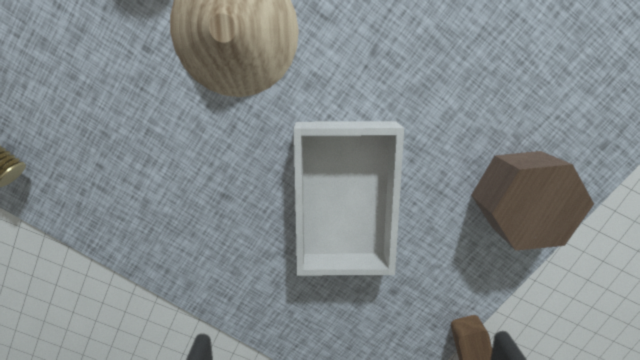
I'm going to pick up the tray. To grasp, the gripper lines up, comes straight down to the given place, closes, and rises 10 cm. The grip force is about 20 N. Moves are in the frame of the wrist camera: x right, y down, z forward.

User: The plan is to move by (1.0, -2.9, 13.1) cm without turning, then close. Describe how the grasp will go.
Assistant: It's held firmly, and lifts cleanly.

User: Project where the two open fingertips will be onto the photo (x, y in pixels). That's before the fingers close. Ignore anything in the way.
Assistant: (284, 215) and (416, 214)

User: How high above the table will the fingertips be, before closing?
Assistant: 1.1 cm

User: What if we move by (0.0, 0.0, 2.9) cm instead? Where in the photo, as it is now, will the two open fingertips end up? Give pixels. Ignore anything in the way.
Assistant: (232, 316) and (456, 315)

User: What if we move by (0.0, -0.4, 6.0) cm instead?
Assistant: (248, 285) and (434, 283)

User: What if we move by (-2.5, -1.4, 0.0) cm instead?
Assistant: (128, 303) and (408, 300)
